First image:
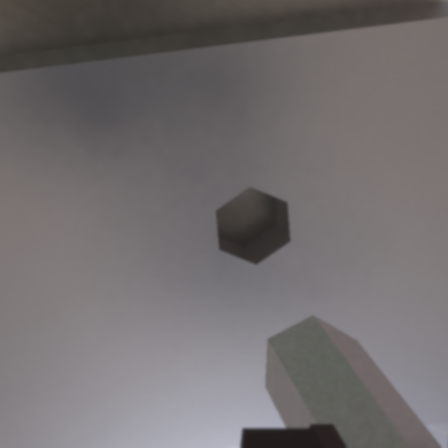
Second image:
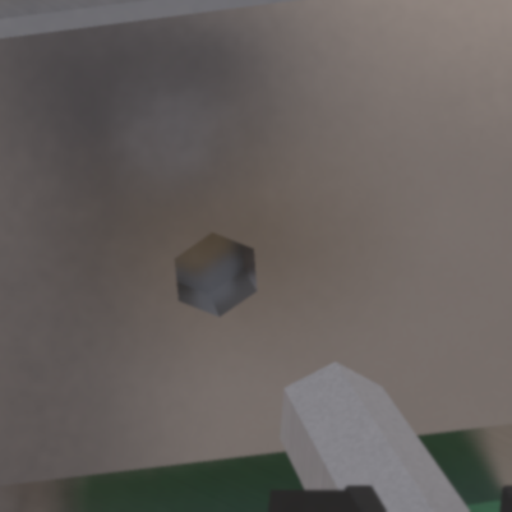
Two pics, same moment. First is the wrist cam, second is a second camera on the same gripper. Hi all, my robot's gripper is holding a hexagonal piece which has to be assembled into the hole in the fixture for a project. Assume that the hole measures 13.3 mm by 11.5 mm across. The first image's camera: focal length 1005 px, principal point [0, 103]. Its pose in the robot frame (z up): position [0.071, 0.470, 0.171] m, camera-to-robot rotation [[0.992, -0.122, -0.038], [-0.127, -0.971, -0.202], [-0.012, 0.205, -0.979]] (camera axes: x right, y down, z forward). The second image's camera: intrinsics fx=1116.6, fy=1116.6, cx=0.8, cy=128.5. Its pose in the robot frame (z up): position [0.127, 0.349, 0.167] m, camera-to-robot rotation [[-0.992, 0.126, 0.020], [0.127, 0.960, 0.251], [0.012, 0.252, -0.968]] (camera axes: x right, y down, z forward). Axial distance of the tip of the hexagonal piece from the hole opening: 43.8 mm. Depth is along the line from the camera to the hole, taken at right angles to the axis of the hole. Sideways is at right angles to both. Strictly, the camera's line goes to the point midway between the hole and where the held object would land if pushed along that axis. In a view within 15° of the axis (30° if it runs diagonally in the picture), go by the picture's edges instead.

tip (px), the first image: [310, 363]
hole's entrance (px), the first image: [253, 226]
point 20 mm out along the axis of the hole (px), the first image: [286, 272]
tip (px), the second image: [330, 412]
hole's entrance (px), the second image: [216, 275]
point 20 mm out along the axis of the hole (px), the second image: [247, 334]
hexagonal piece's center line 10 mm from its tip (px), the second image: [362, 466]
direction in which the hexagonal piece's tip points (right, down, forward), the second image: [-0.03, -0.29, 0.96]
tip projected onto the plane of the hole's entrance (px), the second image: [240, 261]
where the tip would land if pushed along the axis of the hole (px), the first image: [231, 238]
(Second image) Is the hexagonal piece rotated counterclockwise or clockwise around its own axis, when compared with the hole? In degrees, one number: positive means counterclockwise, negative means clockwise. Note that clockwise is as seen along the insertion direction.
-7
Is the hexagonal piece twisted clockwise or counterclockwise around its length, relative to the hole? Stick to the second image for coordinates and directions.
clockwise
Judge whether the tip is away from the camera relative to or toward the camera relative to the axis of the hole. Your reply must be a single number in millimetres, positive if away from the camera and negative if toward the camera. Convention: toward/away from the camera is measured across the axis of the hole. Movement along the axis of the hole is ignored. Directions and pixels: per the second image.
-0.1
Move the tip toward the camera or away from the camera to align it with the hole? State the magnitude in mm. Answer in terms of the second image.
0.1 mm away
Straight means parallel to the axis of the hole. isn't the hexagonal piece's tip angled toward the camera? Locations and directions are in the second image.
yes
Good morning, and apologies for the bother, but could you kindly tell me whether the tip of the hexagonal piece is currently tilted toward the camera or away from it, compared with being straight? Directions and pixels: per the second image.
Toward
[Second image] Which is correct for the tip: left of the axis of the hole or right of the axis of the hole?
right
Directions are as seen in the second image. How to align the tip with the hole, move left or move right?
left
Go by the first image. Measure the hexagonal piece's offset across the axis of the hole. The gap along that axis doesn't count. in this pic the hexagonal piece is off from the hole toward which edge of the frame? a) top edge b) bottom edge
b
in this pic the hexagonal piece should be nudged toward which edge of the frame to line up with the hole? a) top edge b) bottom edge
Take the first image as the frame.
a
